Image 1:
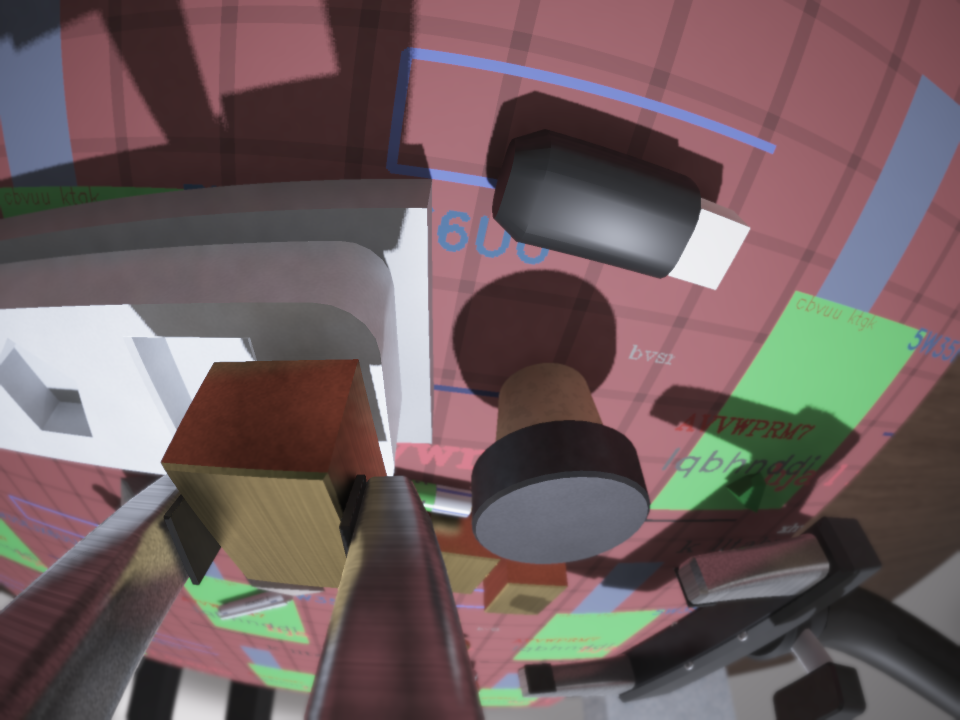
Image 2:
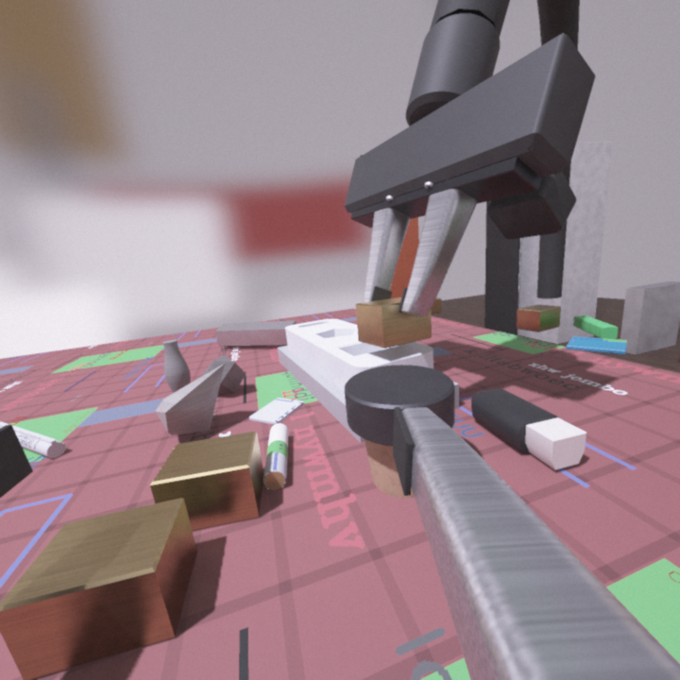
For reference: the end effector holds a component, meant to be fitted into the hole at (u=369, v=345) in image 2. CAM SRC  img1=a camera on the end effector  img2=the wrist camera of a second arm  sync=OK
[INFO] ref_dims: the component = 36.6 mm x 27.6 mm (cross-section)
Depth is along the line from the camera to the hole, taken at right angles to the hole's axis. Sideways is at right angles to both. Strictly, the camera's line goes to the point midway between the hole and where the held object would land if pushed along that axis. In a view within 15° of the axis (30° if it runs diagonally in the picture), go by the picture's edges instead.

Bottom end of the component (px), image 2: (394, 340)
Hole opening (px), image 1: (210, 407)
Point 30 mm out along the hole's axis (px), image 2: (365, 303)
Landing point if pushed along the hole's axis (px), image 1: (317, 400)
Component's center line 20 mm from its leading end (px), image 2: (392, 308)
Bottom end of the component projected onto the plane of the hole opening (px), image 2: (395, 352)
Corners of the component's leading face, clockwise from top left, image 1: (220, 362), (355, 359), (387, 485), (276, 481)
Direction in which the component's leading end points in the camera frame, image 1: [0.00, -0.64, 0.77]
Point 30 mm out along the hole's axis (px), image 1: (163, 521)
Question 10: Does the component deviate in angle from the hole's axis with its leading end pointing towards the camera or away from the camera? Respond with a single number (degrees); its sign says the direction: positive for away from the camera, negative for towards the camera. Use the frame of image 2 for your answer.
-2
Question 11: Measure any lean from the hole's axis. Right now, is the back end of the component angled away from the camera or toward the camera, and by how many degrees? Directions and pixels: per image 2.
Away from the camera, 2 degrees
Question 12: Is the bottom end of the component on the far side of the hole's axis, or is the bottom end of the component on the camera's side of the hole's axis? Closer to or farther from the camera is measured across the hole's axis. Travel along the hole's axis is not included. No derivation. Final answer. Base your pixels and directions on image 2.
Camera's side
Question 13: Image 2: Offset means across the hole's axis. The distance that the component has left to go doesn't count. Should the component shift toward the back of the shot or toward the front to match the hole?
Toward the back
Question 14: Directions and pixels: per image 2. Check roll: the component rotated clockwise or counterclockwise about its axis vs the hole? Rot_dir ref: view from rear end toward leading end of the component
Counterclockwise
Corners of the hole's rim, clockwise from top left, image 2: (336, 346), (381, 337), (403, 344), (355, 355)
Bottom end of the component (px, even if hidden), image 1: (309, 430)
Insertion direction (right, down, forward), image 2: [0.10, 0.97, 0.24]
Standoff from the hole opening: 8.1 mm
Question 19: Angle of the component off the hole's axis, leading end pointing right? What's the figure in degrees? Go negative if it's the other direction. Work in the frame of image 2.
-1
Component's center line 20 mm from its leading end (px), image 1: (283, 516)
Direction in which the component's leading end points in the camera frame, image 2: [0.08, 0.98, 0.21]
